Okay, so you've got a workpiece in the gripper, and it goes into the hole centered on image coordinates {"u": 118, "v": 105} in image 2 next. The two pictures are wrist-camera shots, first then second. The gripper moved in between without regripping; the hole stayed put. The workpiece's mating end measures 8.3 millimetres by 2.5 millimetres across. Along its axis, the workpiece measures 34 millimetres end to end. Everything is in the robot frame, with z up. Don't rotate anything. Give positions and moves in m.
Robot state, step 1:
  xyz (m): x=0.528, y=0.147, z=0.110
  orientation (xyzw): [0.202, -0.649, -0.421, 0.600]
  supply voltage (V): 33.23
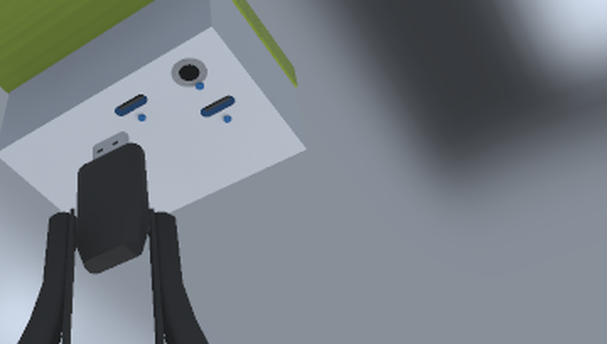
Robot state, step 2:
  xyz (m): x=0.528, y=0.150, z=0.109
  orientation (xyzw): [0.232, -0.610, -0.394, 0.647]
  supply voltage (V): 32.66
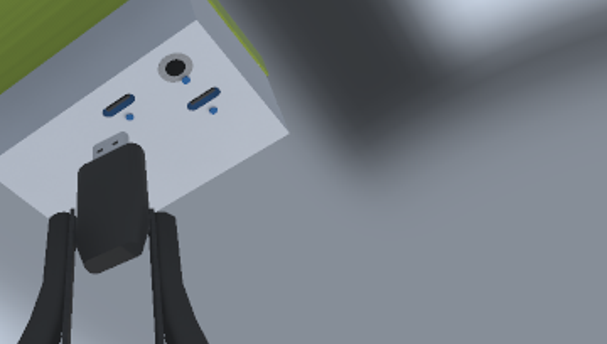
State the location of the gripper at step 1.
x=0.528, y=0.147, z=0.110
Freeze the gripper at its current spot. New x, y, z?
x=0.528, y=0.150, z=0.109
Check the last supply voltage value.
32.66 V
